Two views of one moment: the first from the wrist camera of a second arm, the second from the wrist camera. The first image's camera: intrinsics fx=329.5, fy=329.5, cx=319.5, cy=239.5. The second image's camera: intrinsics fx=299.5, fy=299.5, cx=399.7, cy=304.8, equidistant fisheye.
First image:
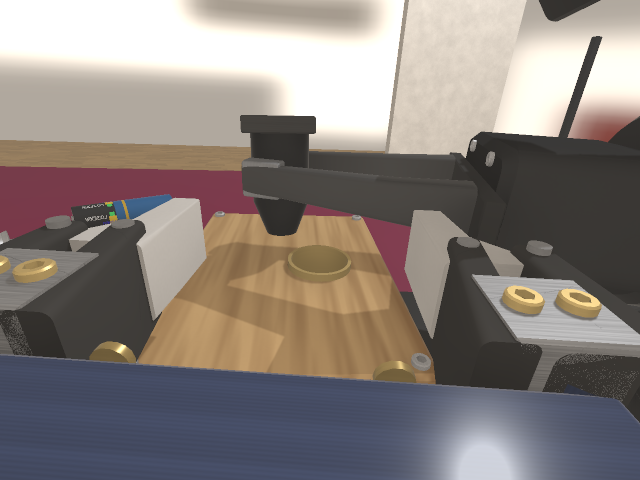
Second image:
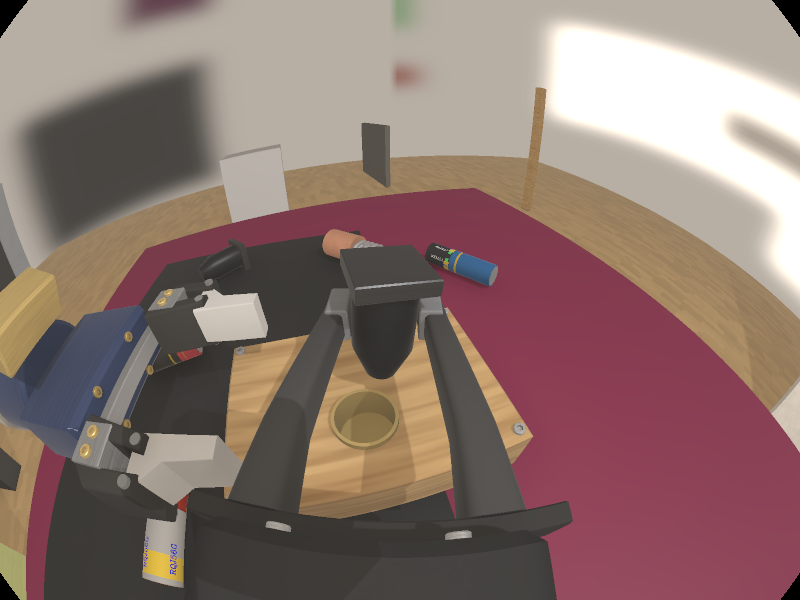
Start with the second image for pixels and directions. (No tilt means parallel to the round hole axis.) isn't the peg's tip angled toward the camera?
yes

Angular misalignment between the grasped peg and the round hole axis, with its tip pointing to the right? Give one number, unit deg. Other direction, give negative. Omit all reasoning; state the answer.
-5

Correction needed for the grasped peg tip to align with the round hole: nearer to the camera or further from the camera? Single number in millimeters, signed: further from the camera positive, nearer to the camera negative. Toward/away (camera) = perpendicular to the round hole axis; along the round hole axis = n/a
-20.0

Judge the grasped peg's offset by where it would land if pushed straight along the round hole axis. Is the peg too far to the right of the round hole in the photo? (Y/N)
Y
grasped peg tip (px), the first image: [282, 231]
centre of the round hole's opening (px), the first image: [319, 258]
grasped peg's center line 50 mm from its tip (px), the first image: [279, 124]
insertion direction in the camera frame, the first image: [-0.05, 0.91, 0.42]
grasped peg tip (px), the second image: [380, 367]
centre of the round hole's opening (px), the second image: [364, 415]
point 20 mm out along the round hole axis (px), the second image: [359, 389]
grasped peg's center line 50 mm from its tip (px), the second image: [387, 270]
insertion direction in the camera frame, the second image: [0.00, 0.79, 0.61]
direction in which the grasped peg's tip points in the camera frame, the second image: [-0.09, 0.82, 0.56]
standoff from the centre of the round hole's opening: 8.3 mm
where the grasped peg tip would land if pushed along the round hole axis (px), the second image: [381, 378]
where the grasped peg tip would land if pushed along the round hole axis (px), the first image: [282, 246]

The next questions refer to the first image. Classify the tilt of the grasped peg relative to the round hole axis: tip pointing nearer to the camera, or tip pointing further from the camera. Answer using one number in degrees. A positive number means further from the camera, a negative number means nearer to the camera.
-6

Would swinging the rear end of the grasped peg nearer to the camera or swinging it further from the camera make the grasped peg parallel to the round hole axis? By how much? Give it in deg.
nearer, 6 degrees
